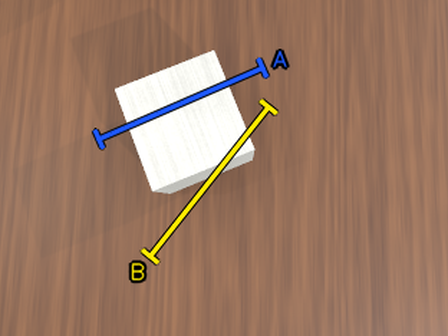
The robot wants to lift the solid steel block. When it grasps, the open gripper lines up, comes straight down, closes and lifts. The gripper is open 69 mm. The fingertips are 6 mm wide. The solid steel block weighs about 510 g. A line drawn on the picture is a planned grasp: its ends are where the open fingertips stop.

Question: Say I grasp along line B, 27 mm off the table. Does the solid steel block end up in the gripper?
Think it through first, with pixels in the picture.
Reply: Open fingertips: (150, 256) and (268, 107)
Way in: clear.
The fingers overlap it by 22 mm from their tips.
They meet a corner or a slope.
That's too steep for friction to hold.
Answer: No.
